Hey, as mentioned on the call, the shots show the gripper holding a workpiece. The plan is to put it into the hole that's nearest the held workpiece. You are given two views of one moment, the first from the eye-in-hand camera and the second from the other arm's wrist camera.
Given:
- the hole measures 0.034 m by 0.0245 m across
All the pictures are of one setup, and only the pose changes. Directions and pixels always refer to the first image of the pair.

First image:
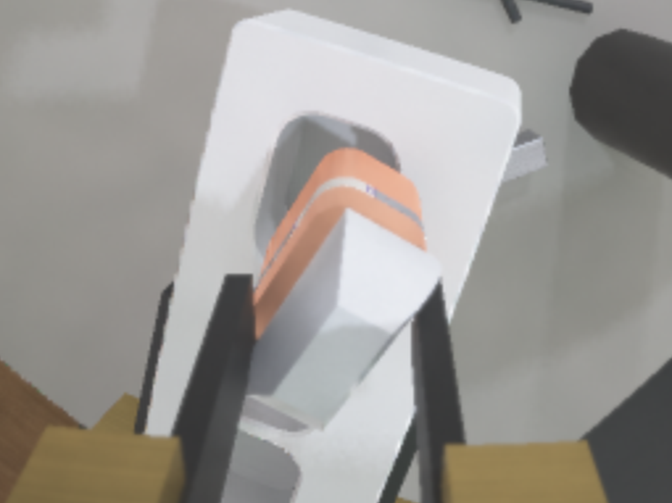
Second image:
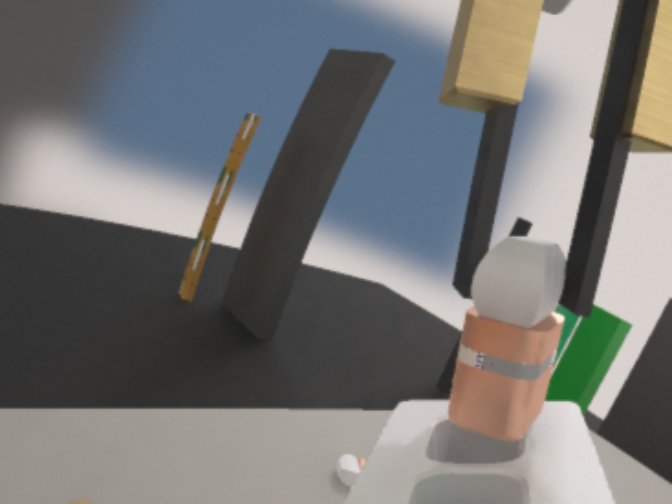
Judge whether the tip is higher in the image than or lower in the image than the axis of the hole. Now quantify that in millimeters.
Lower, 1.7 mm

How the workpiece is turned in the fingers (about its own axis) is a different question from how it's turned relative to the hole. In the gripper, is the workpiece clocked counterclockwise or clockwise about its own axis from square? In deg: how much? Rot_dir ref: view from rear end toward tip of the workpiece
Clockwise, 32°
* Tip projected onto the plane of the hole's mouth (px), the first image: x=348, y=215

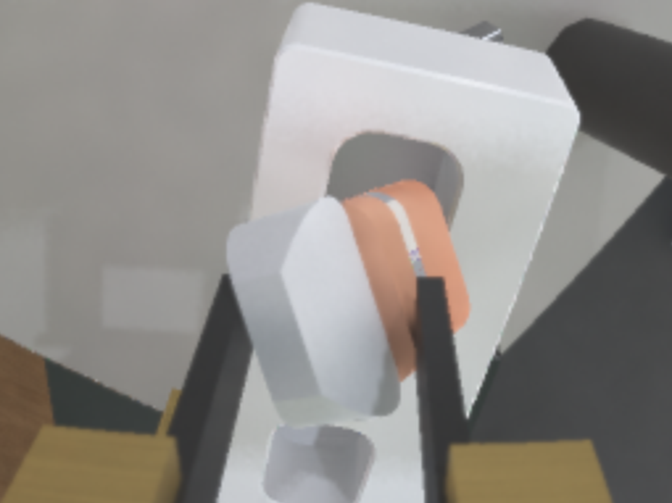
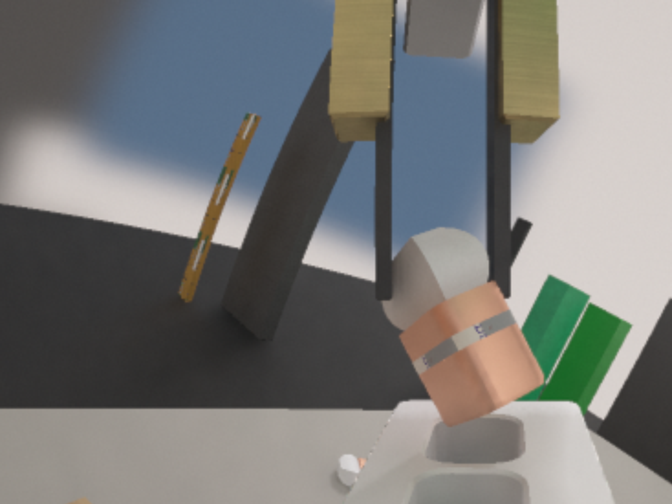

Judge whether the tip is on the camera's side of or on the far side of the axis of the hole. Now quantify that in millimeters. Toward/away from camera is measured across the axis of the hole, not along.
Far side, 4.2 mm

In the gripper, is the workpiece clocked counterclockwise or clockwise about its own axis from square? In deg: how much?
Counterclockwise, 20°
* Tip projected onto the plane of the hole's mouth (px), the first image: x=407, y=235

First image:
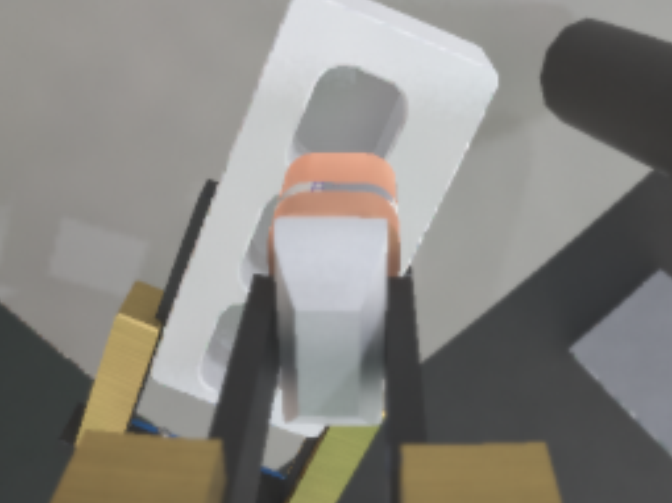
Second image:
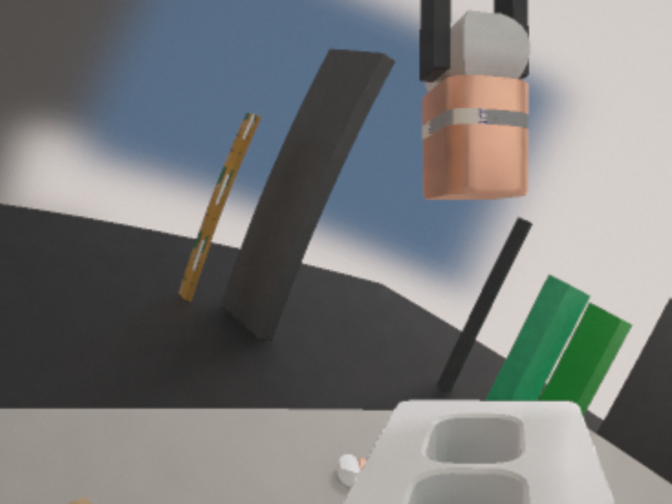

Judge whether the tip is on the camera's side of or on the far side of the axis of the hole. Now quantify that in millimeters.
Camera's side, 2.4 mm

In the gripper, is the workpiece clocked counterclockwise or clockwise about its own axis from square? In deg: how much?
0°
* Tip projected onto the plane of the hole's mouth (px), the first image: x=349, y=124

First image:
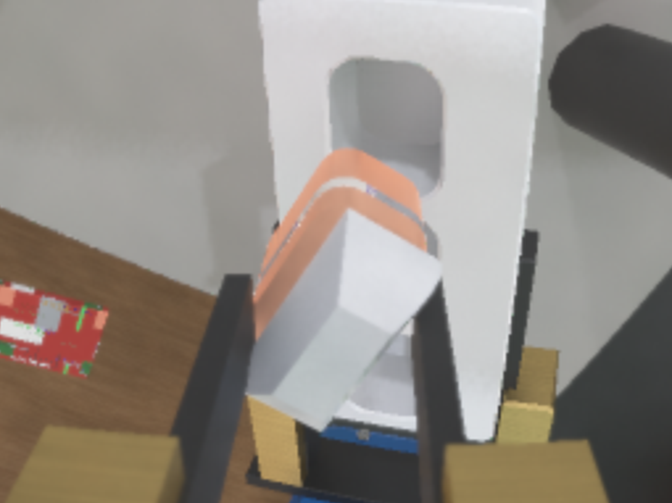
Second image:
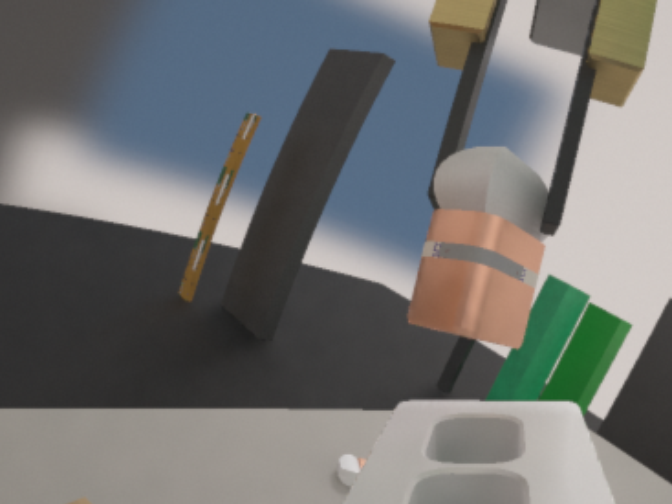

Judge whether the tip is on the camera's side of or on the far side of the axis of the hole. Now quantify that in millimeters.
Far side, 4.2 mm

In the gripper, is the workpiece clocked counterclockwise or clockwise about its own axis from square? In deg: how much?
Clockwise, 32°
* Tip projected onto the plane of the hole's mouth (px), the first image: x=375, y=148

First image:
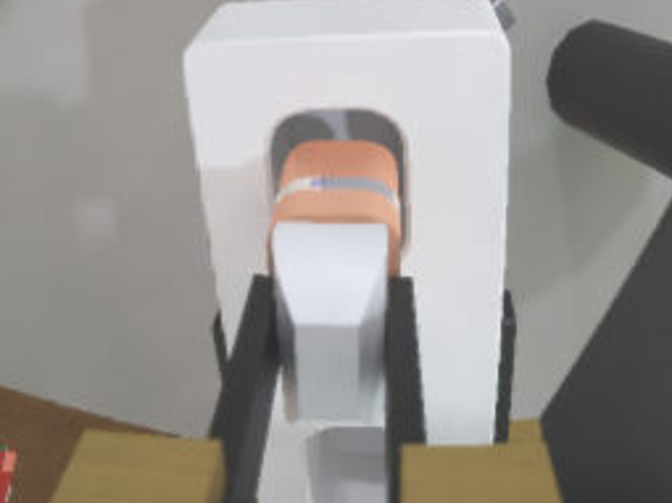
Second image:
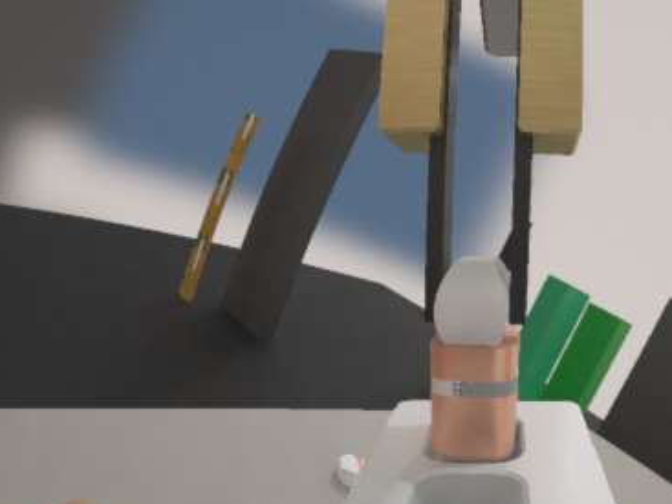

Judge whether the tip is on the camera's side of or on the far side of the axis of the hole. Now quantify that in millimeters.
Far side, 2.4 mm

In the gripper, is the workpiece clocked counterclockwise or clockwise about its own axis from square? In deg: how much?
0°
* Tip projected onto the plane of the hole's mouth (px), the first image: x=341, y=209
